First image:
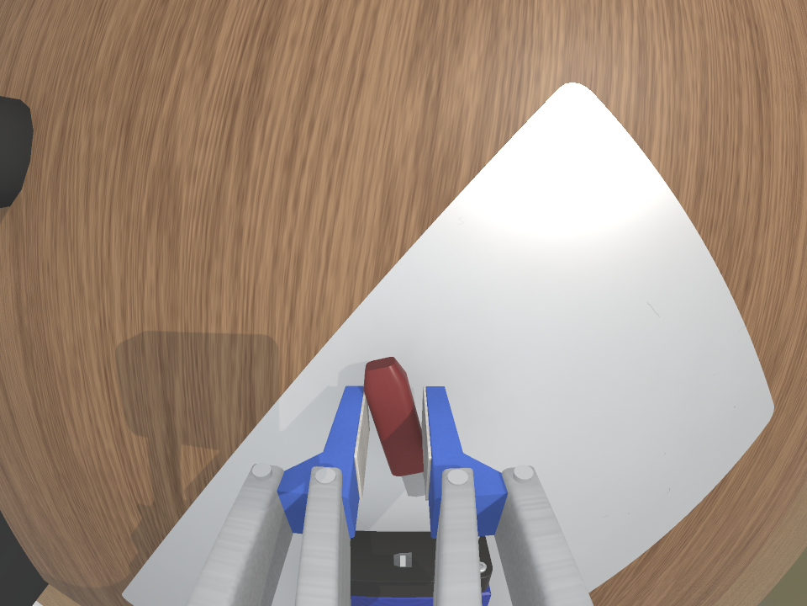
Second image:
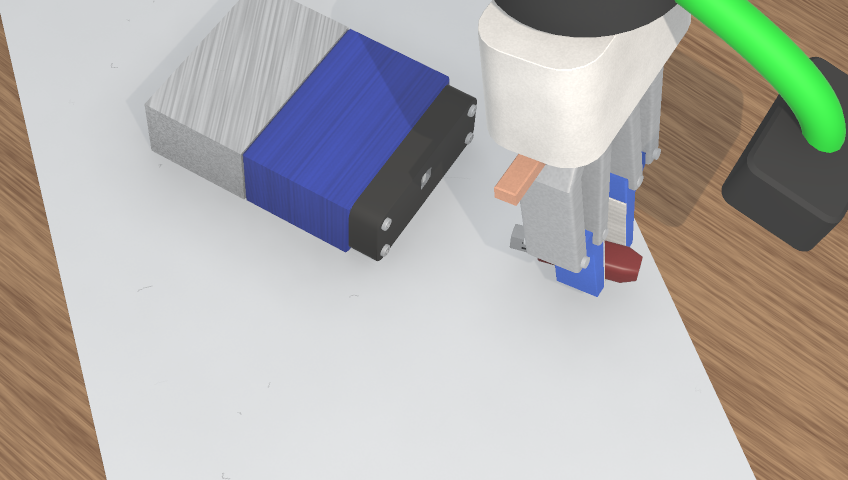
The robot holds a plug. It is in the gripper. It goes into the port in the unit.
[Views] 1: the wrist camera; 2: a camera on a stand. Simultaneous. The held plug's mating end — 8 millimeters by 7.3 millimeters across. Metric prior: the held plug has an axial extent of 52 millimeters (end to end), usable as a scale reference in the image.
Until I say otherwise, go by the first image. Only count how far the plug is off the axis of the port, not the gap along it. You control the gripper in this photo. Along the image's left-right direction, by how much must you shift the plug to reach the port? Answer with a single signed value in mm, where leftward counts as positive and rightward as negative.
+6 mm
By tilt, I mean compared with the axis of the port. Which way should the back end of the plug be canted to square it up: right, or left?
It should be canted right.
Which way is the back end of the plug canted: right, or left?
It's canted left.
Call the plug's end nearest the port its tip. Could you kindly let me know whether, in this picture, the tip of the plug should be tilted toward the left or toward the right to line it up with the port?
The tip should be tilted toward the left.
